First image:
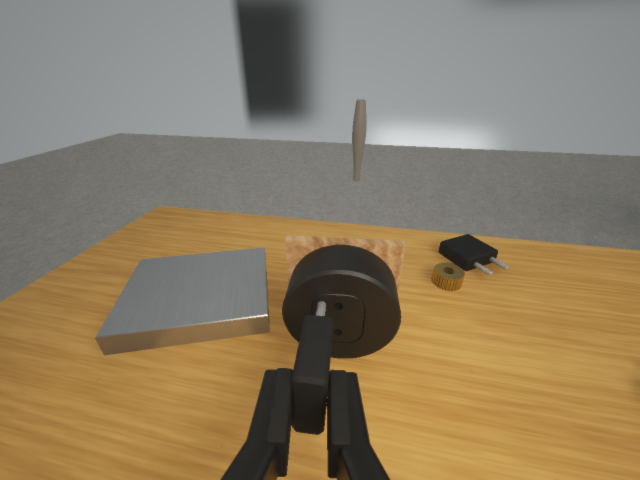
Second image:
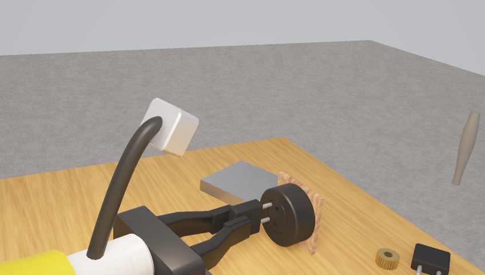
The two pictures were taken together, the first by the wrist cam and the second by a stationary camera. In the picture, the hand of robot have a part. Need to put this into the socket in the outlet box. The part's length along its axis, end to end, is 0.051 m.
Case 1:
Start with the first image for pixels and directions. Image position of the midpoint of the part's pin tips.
(321, 317)
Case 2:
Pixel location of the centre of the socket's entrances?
(337, 319)
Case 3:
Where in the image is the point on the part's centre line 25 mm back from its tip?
(315, 355)
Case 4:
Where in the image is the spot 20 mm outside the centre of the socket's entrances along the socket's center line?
(335, 349)
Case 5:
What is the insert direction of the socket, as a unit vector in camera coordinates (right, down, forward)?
[0.10, -0.50, 0.86]
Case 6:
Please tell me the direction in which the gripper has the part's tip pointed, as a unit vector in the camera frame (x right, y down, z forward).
[0.10, -0.50, 0.86]
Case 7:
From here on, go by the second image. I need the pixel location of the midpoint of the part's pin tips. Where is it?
(270, 211)
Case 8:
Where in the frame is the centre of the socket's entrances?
(276, 217)
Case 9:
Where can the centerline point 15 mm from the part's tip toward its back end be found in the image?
(259, 215)
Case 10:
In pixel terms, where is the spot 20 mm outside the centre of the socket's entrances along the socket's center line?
(261, 221)
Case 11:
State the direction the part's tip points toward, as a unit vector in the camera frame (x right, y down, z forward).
[0.82, -0.17, 0.56]
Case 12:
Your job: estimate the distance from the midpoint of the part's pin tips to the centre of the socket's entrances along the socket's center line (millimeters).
1.3 mm
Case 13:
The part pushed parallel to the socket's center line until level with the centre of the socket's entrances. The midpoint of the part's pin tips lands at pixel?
(271, 211)
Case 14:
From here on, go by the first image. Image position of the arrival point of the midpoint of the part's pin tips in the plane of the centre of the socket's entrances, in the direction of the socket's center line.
(321, 315)
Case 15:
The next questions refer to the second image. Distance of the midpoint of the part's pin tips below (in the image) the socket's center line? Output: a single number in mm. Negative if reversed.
-7.4
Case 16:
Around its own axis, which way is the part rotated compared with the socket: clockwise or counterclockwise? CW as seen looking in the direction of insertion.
clockwise
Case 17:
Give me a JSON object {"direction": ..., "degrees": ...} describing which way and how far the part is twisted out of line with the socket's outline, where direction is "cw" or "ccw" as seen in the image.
{"direction": "cw", "degrees": 2}
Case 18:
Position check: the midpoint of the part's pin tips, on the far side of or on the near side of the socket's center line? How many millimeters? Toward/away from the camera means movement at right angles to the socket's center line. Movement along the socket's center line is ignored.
far side, 5.5 mm
